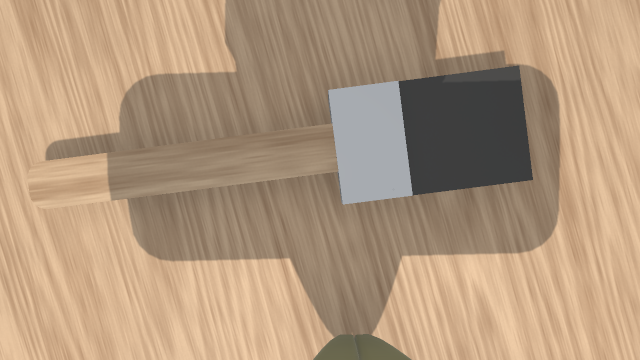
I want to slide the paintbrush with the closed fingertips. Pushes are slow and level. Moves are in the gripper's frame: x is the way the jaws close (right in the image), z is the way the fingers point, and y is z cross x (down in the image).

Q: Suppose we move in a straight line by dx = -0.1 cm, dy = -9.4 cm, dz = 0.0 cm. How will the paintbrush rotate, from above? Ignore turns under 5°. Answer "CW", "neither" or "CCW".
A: CCW
